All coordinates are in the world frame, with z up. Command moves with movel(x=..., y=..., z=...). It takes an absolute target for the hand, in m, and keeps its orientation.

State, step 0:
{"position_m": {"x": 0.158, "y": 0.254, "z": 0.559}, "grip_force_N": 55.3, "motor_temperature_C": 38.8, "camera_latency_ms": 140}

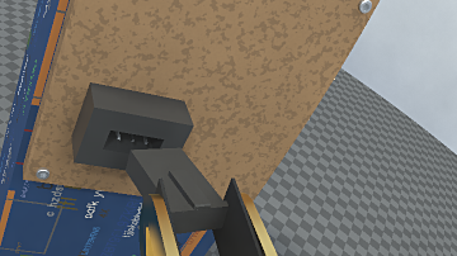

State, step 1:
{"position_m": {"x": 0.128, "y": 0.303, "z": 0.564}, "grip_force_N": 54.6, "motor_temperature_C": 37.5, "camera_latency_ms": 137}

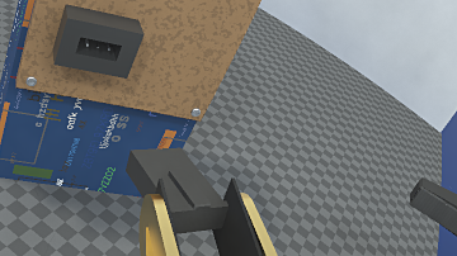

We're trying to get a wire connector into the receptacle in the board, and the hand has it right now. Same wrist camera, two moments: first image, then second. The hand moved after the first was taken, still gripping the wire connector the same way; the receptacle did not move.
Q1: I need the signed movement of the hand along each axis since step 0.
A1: {"x": -0.030, "y": 0.049, "z": 0.005}

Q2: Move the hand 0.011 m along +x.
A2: movel(x=0.139, y=0.303, z=0.564)
